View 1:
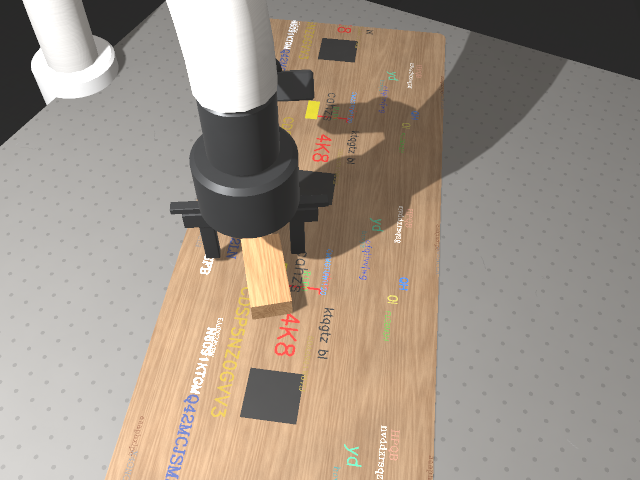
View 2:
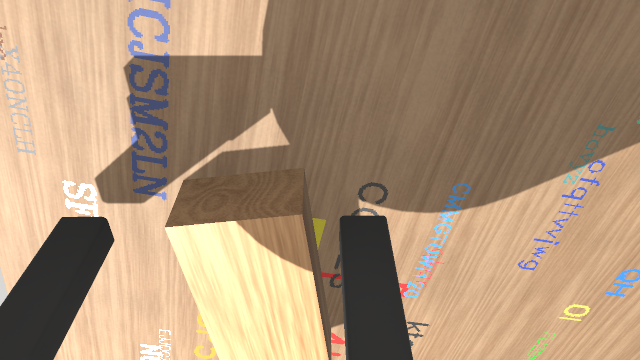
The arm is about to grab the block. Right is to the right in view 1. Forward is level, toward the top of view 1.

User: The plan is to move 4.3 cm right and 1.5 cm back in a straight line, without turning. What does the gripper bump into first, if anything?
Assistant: The block
